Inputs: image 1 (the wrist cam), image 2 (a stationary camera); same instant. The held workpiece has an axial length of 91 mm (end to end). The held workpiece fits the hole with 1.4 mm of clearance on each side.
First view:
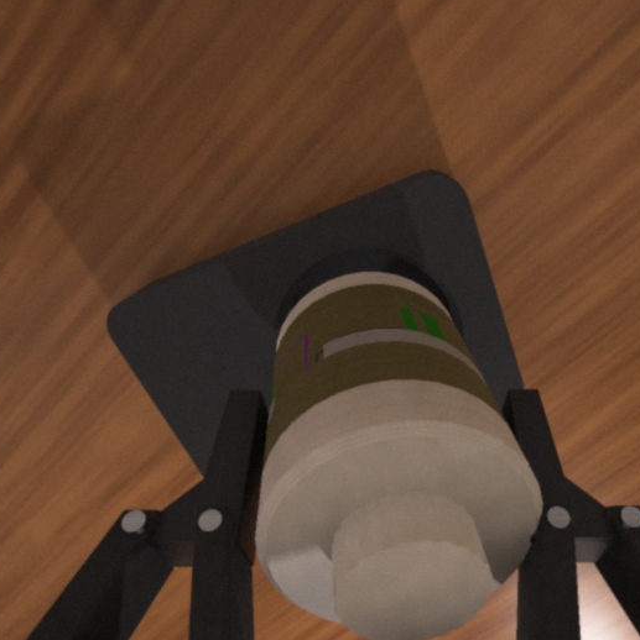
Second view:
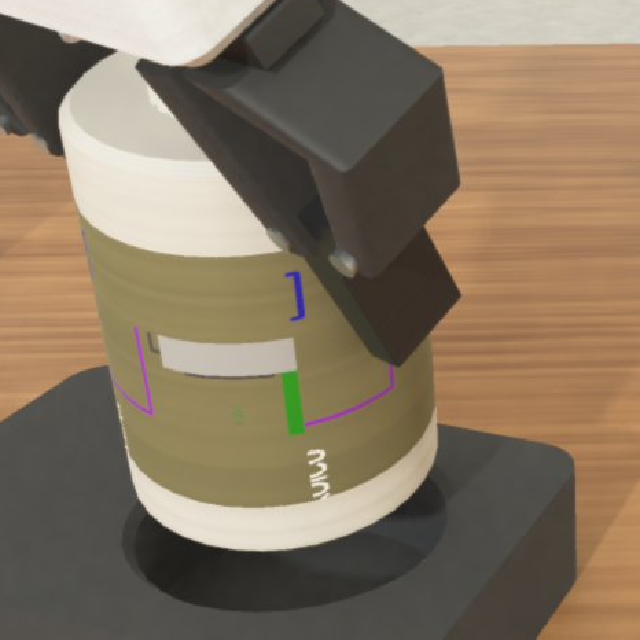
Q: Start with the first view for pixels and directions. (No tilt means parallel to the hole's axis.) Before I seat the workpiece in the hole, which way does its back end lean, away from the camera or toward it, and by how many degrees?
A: Away from the camera, by 6 degrees.
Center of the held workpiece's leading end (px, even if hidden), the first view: (368, 357)
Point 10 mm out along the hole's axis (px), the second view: (288, 469)
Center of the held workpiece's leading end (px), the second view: (288, 455)
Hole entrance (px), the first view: (369, 343)
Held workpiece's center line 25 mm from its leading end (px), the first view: (376, 398)
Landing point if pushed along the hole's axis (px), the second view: (294, 513)
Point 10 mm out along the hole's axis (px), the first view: (368, 354)
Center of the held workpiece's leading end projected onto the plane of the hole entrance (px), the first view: (369, 342)
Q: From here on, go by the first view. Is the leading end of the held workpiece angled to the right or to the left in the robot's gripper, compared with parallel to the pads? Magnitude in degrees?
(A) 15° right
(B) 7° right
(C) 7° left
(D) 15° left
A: C
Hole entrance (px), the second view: (292, 513)
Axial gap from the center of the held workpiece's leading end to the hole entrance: 13 mm
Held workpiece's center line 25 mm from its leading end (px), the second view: (274, 350)
